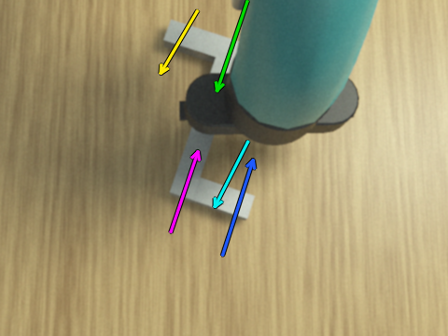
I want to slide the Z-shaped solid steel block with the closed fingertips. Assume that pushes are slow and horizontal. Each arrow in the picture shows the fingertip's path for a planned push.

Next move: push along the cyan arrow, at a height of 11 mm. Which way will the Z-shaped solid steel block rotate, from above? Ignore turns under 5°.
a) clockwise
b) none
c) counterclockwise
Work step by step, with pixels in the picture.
The push goes from [247, 141] to [214, 206].
In the picture, it goes mostly down.
The center of mass is at [207, 118].
The push's line passes right of the center of mass.
Pushing down, right of the center of mass, turns it clockwise.
Answer: a
